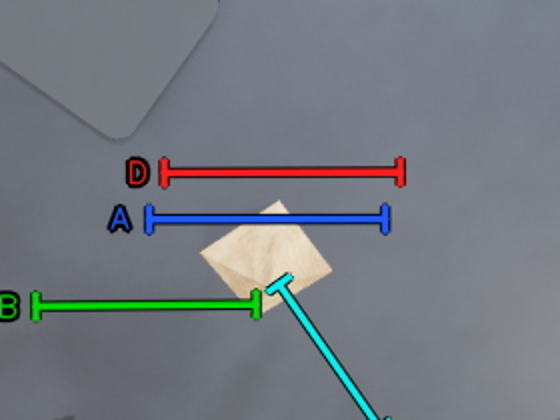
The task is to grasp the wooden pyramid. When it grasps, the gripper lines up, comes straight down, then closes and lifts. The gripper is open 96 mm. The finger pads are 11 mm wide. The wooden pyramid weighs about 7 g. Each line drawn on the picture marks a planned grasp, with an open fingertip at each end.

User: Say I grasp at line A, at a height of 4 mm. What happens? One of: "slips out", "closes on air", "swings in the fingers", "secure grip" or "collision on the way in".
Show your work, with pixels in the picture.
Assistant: Open fingertips: (149, 219) and (385, 219)
Way in: clear.
The fingers overlap it by 5 mm from their tips.
They meet a corner or a slope.
That's too steep for friction to hold.
Answer: slips out
